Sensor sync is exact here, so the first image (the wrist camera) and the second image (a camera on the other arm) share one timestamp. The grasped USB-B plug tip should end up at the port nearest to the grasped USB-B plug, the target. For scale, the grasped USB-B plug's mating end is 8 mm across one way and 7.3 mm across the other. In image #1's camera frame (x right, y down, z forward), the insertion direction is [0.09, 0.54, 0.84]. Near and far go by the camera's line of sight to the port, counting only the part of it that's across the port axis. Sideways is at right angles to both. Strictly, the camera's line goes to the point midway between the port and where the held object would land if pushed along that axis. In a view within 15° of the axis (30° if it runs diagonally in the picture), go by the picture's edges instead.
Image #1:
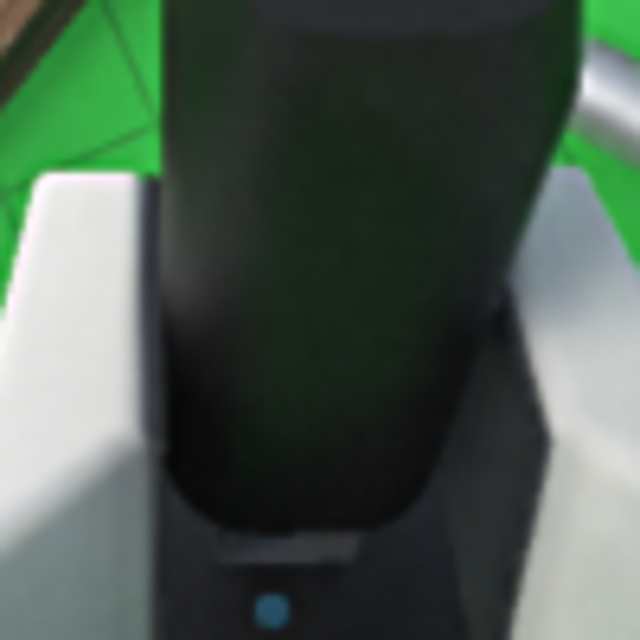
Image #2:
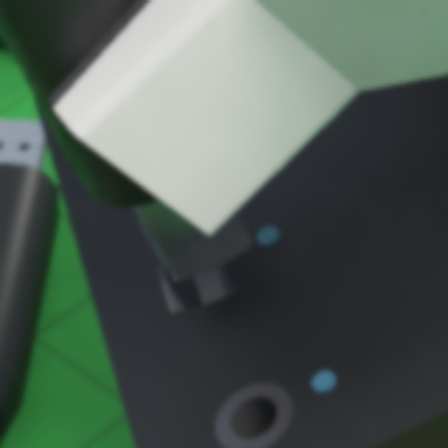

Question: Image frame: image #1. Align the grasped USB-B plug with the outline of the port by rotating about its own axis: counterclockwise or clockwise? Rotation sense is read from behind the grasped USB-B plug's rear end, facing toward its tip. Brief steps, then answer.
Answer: Across its tip, its midline runs from (215, 506) to (347, 505)
Matched to the port, that would run from (216, 492) to (347, 519)
So it's rolled about 13° counterclockwise
Final answer: Clockwise
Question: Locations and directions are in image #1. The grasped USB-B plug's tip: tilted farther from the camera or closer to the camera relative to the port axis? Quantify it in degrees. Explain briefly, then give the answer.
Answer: If it were straight, the grasped USB-B plug would be seen about 26° from end-on
It's seen about 22° from end-on
Its rear end leans 26 - 22 = 4° closer to the camera, so its tip points farther from the camera
Final answer: 4° farther
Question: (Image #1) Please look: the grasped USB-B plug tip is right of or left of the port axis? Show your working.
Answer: Tip at (281, 505), port at (292, 512)
Gap along the axis ≈ 3.1 mm
Pushed straight in, it lands at (282, 528)
Its miss has a component of 10.1 px left
Scale that way ≈ 16.13 px/mm
Offset = 10.1 / 16.13 = 0.6 mm
Final answer: Left
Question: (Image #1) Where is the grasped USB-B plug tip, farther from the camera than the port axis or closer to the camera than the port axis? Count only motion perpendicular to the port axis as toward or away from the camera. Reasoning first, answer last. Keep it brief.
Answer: Image #1: tip at (281, 505), port at (292, 512)
Image #2: tip at (201, 246), port at (202, 270)
Let g be the gap along the axis, d the offset away from image #1's camera, and s the offset to the right in image #1
s ≈ -0.6 mm
In image #1 it looks 0.4 mm out along the axis: 0.44 g + 0.9 d + 0.01 s = 0.4
In image #2 it looks 1.8 mm out along the axis: 0.72 g - 0.02 d + 0.69 s = 1.8
Solving: g = 3.0 mm, d = -1.0 mm
Final answer: Closer
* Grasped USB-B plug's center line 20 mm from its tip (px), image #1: (308, 358)
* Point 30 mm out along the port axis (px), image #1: (287, 232)
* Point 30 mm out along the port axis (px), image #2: (58, 48)
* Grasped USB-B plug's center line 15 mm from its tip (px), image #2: (139, 124)
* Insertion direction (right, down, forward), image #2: [0.36, 0.62, 0.70]
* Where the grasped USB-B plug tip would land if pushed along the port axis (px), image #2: (215, 267)
